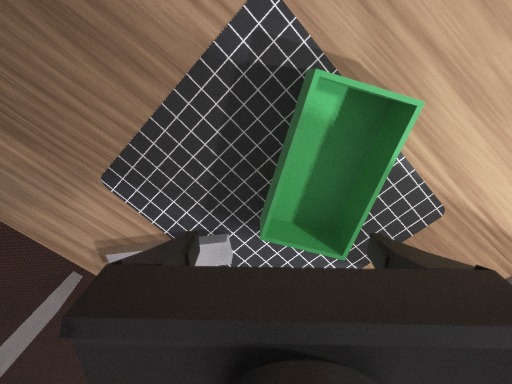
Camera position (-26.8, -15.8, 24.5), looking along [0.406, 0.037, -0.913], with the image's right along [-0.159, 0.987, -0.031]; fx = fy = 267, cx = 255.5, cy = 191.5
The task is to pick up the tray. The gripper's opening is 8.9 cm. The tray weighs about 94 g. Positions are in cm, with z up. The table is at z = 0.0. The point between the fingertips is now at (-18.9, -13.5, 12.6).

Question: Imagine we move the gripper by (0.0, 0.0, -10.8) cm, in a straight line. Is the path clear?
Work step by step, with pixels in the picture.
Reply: Path of the gripper's tip: (282, 242) to (275, 172)
Height above the table: 12.6 cm to 1.8 cm
Nothing is in the way.
Answer: Yes

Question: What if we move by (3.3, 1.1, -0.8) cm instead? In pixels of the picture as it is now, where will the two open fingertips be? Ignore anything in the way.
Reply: (216, 281) and (363, 283)

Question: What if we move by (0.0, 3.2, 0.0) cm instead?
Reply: (257, 250) and (425, 252)

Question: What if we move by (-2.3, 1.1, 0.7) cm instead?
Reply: (223, 212) and (412, 214)

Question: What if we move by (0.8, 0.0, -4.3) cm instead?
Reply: (212, 215) and (341, 216)

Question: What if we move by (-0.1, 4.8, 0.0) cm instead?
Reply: (287, 253) and (455, 255)

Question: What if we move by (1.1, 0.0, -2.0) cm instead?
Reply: (205, 237) and (350, 239)

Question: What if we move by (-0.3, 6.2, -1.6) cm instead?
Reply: (310, 236) and (463, 238)
